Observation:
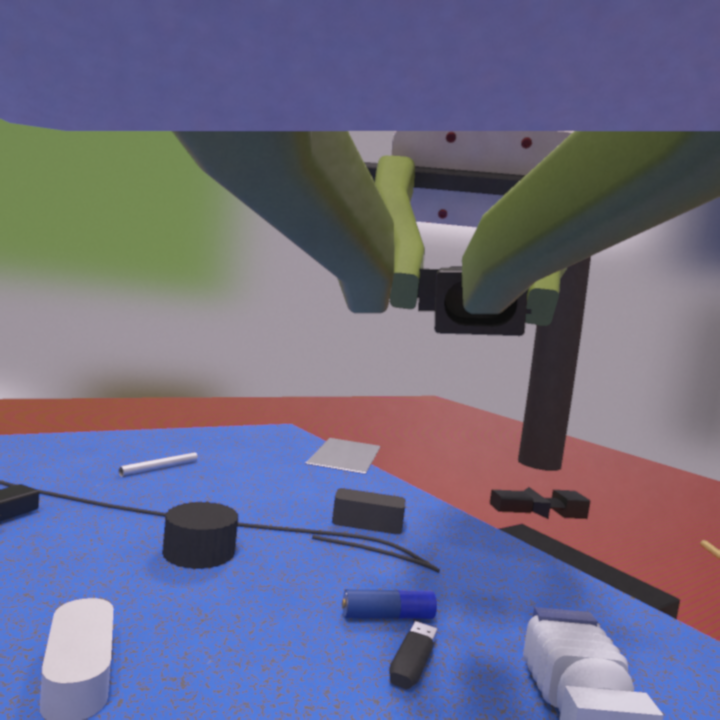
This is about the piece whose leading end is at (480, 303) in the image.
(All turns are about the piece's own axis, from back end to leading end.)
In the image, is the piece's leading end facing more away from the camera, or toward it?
toward

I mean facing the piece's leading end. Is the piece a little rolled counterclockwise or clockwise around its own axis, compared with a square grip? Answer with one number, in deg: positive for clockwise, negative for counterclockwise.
-5
